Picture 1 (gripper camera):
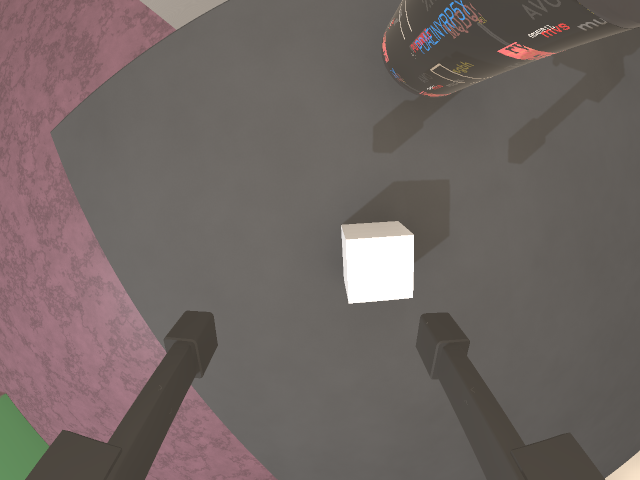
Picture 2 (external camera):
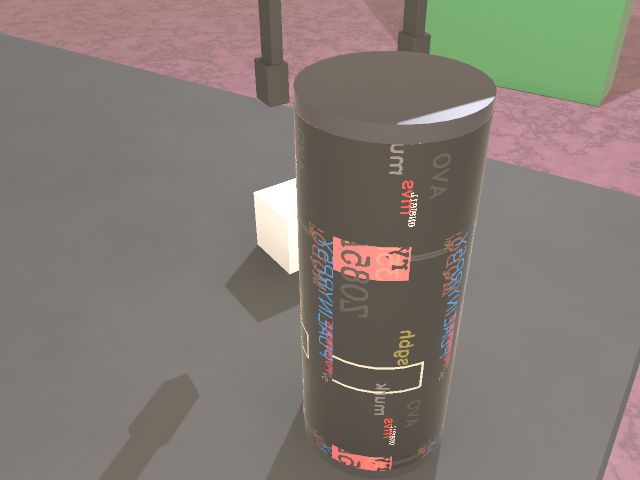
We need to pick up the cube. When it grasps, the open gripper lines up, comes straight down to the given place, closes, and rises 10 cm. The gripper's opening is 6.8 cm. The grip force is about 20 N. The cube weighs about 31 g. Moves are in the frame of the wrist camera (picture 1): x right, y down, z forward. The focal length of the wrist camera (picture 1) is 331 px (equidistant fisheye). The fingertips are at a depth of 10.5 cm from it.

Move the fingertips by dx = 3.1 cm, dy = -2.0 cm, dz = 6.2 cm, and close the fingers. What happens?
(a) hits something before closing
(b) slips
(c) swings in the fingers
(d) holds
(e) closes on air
d

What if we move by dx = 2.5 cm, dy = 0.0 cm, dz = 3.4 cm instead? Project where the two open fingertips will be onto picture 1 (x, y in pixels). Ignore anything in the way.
(295, 310) and (447, 308)

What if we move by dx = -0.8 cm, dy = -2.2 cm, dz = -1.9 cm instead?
(166, 270) and (410, 273)

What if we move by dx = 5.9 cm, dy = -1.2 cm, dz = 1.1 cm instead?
(387, 292) and (539, 285)

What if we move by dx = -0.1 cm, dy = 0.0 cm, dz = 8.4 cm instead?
(258, 291) and (374, 292)
